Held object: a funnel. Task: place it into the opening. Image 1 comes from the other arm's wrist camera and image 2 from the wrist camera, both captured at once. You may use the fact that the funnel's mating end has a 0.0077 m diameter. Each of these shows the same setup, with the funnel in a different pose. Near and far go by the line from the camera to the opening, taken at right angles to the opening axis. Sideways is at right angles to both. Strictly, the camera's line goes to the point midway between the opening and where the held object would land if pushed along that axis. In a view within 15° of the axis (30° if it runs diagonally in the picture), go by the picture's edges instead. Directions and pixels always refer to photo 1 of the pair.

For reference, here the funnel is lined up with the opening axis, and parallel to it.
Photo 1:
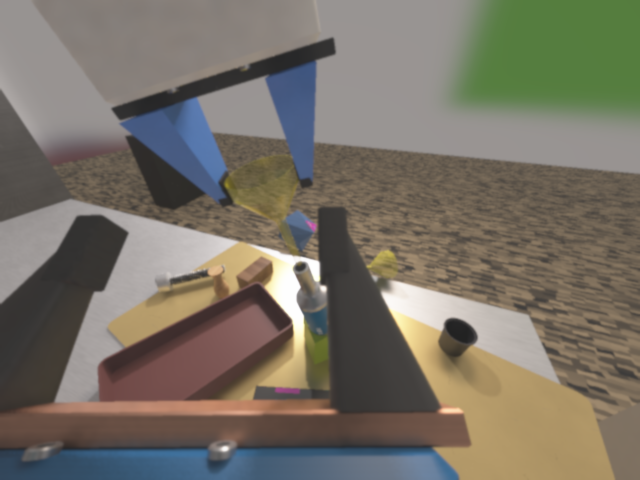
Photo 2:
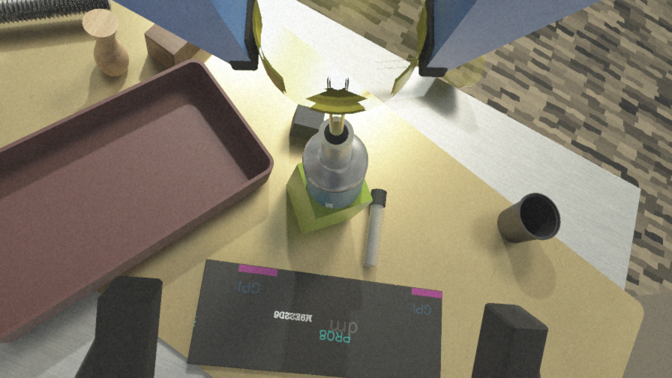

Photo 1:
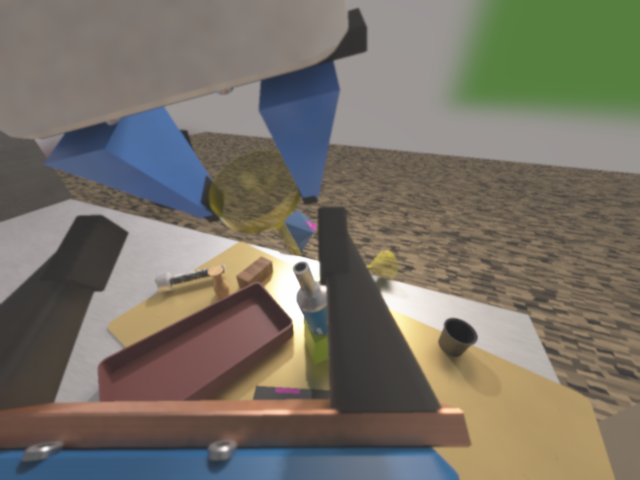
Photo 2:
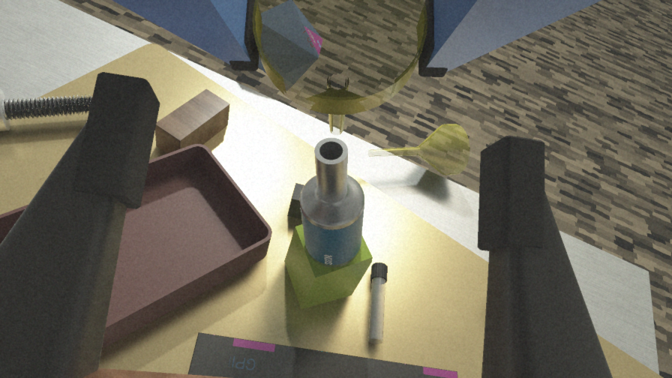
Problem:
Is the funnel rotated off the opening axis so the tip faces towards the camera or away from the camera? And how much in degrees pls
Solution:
Away, 20°
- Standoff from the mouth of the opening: 17.9 mm

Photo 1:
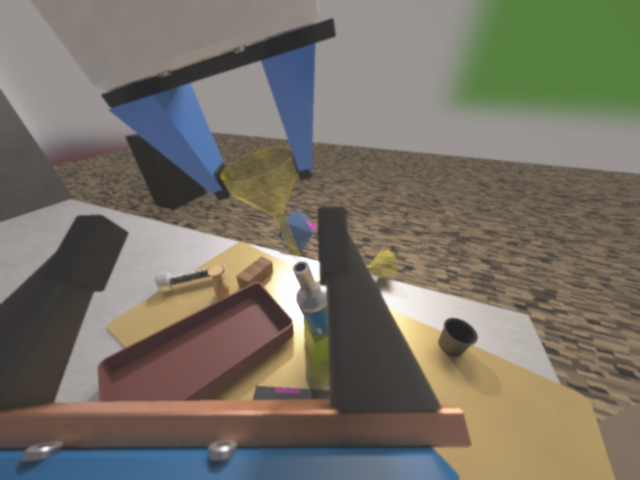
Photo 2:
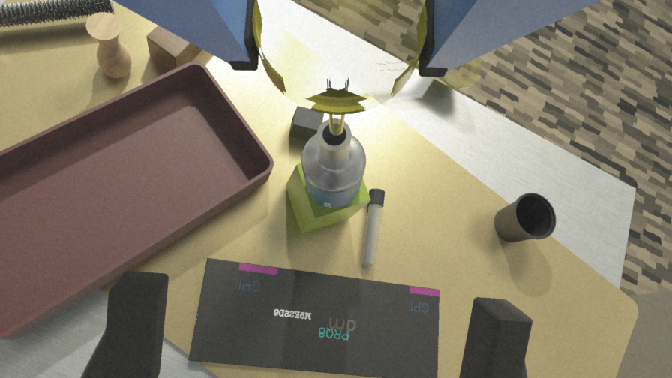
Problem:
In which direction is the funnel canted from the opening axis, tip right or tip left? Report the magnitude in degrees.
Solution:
0°
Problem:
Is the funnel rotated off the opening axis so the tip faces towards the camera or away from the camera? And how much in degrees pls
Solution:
0°
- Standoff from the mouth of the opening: 11.2 mm

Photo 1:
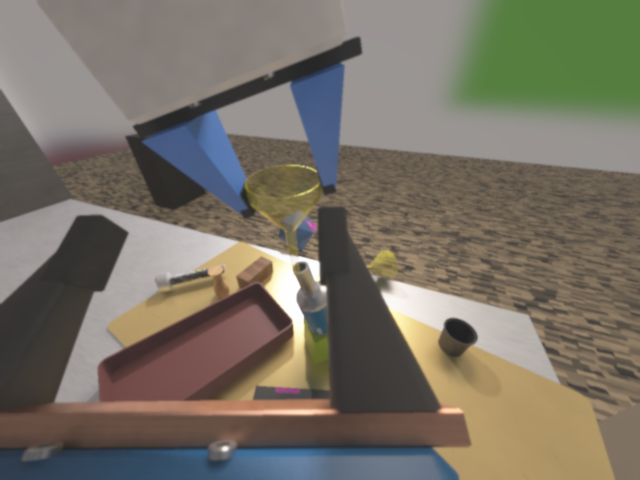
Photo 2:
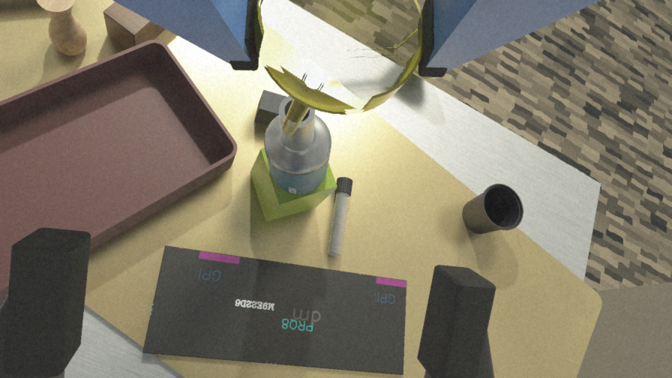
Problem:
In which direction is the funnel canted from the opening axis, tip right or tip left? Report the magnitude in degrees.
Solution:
Left, 11°
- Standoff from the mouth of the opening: 1.4 mm

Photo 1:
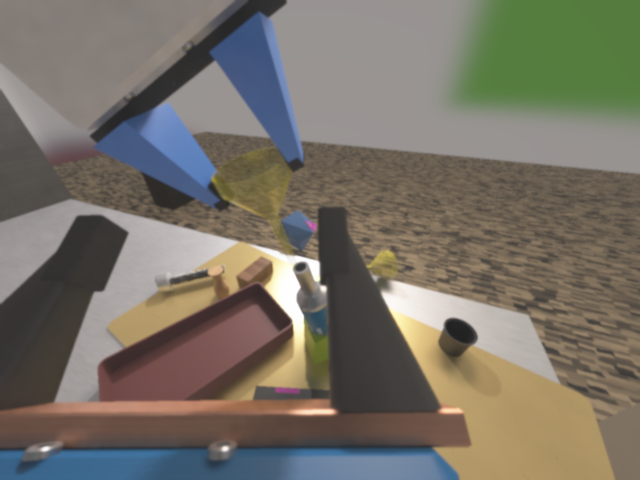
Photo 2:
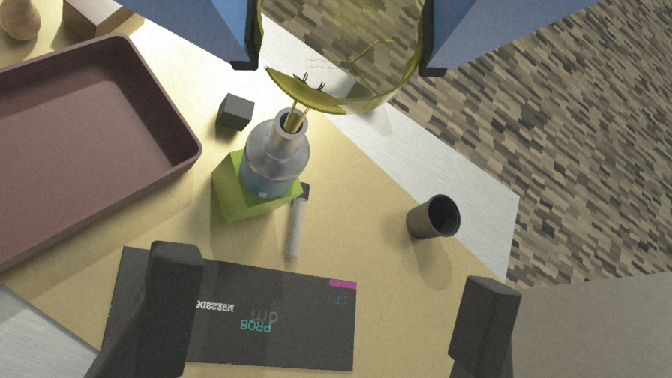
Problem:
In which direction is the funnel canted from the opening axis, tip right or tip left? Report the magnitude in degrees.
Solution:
0°
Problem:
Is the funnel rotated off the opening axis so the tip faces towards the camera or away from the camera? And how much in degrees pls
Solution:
0°
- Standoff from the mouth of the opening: 13.3 mm

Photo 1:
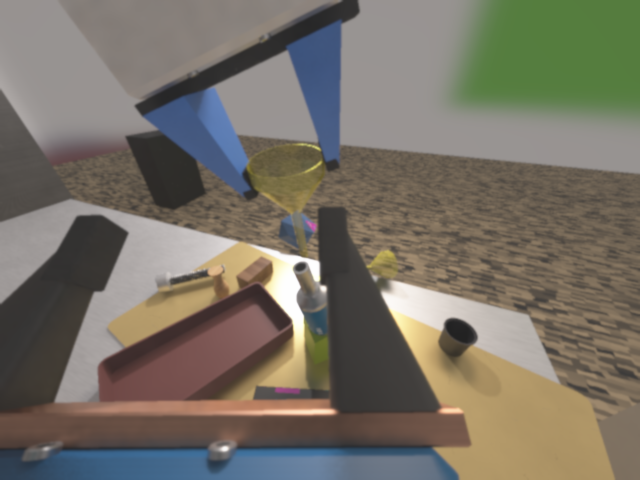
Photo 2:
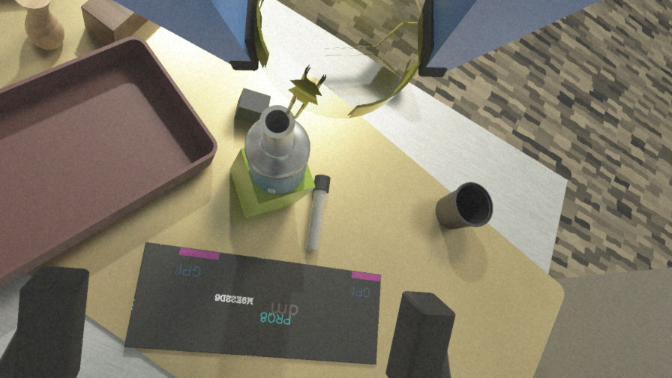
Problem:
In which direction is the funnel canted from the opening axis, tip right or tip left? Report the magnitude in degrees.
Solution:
Left, 7°
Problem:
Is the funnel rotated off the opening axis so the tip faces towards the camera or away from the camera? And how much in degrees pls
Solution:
Away, 5°
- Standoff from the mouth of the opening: 10.5 mm
